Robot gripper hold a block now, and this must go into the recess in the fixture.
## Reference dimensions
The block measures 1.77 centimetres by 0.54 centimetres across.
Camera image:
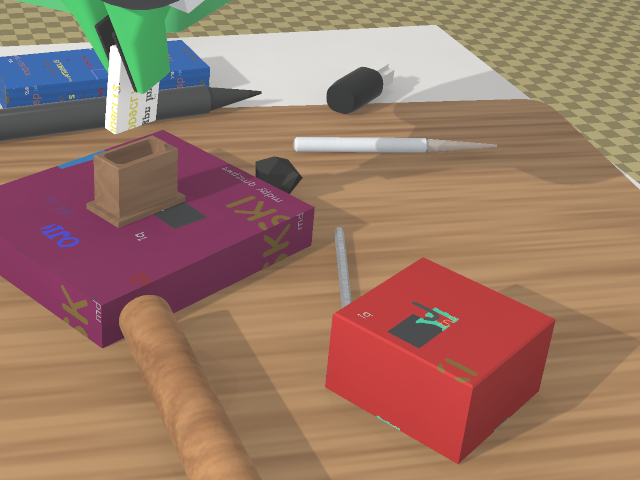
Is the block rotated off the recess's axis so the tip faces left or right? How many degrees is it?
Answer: 4.5° left
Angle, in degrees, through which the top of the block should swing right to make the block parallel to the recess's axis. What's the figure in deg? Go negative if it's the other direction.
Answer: -4.5
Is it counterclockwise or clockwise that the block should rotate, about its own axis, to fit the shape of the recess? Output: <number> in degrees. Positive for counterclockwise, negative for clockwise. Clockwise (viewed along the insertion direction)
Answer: -1.9
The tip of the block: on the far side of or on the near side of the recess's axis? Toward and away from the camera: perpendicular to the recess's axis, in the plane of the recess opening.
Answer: near side
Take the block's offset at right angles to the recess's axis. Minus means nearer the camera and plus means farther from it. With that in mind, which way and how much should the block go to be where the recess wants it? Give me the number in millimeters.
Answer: +3.0 mm
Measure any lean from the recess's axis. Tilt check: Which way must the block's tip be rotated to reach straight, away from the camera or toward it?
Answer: The tip must be rotated 5.1° toward the camera.
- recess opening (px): (136,151)
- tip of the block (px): (130,125)
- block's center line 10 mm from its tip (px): (132,98)
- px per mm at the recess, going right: 3.0
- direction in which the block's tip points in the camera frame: [-0.17, 0.81, 0.56]
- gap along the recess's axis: 11.0 mm
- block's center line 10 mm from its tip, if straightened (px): (130,96)
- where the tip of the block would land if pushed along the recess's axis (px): (130,155)
